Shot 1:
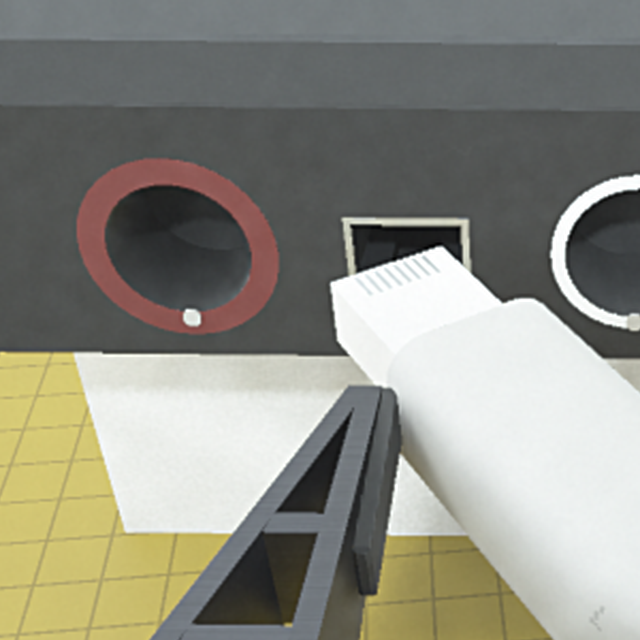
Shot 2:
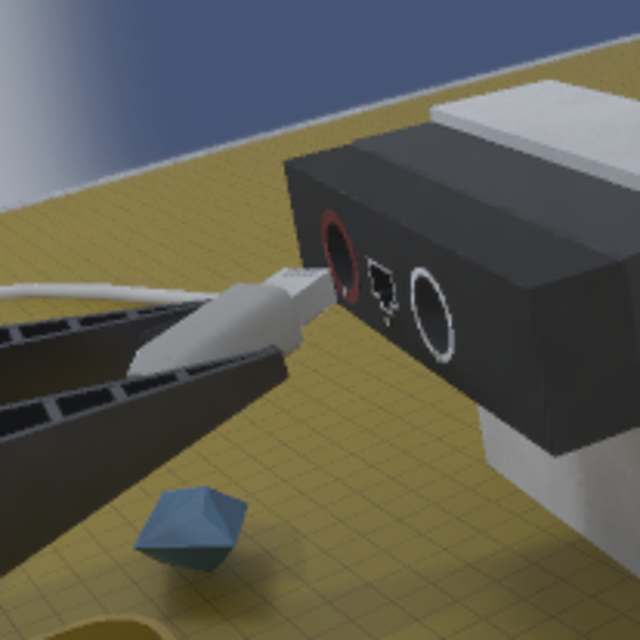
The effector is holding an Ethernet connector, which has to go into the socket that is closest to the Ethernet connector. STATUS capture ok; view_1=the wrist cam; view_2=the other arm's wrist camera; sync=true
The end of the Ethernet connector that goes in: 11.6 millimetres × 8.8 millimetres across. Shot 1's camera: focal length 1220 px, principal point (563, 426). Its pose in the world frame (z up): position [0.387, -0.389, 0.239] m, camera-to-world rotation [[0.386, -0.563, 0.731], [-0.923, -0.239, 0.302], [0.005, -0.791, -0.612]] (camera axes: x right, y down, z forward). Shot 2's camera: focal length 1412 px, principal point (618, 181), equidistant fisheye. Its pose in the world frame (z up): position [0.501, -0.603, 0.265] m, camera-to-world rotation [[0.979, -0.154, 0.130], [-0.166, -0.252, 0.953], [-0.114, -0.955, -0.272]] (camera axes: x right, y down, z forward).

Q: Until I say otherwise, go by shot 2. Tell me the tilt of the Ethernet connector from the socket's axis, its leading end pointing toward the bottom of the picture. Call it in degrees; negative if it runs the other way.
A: -13.9

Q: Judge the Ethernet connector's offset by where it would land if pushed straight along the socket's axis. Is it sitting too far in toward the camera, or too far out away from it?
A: Too far in toward the camera

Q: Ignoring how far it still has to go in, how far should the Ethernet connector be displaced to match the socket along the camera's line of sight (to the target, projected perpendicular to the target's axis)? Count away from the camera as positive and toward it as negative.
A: +1.5 mm

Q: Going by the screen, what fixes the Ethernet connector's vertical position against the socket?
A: Bring it lower

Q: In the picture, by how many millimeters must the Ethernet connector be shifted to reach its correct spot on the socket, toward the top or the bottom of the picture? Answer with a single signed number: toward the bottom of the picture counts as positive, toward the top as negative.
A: +3.9 mm

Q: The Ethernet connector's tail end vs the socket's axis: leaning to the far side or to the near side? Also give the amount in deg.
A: near side, 32.0°
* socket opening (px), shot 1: (408, 252)
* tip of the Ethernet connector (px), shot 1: (388, 292)
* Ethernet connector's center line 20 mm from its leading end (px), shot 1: (497, 406)
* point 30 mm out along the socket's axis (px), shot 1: (369, 422)
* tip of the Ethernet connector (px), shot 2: (311, 283)
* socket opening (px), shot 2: (382, 283)
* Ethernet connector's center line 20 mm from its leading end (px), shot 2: (251, 326)
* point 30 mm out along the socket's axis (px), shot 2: (244, 323)
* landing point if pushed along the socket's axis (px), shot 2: (379, 264)
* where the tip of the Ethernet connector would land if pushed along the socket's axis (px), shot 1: (406, 218)

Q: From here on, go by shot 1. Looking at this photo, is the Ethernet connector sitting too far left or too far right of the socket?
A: It's sitting too far left.
